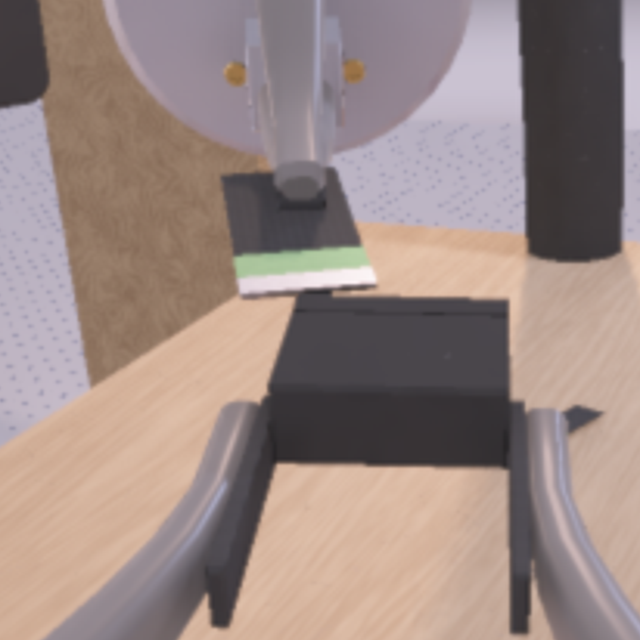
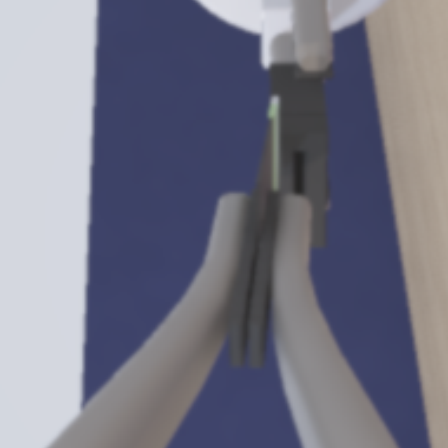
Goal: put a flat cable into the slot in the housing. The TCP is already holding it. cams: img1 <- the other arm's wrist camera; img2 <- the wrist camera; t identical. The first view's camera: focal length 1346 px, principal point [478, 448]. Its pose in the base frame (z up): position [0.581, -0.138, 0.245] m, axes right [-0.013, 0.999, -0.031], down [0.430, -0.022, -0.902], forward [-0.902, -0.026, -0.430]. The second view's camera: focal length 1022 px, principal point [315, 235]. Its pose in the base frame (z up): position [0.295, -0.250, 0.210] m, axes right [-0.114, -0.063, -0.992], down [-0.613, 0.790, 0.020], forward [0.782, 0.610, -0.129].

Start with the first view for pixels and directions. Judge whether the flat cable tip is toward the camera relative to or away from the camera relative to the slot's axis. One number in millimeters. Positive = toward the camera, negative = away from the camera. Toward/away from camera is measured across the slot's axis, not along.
1

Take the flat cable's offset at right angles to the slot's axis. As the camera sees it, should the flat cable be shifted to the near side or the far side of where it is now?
the far side

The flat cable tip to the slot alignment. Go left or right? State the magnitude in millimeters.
right, 12 mm

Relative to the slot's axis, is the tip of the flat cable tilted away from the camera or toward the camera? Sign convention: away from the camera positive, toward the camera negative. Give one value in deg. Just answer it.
1

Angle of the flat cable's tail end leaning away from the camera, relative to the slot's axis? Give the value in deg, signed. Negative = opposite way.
-1

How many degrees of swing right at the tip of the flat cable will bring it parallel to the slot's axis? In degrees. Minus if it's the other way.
-14

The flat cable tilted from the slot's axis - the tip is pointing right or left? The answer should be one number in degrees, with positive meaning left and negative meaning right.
-14

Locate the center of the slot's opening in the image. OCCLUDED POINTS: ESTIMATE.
[403, 331]

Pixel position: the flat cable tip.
[309, 291]

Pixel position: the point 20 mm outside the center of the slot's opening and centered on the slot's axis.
[412, 268]

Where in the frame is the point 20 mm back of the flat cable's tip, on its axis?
[291, 221]

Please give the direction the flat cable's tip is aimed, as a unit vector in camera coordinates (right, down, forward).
[0.22, 0.54, -0.81]

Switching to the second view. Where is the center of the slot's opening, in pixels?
[299, 193]

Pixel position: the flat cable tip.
[275, 144]

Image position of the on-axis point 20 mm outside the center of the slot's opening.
[304, 269]

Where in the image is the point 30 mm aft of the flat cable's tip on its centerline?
[262, 219]

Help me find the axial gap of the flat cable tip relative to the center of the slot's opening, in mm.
2 mm

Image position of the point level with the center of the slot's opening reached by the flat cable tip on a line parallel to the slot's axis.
[275, 137]

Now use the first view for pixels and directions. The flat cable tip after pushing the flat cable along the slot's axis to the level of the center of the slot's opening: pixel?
[307, 298]

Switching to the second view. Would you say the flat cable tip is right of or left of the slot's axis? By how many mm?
left, 4 mm

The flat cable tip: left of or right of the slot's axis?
left
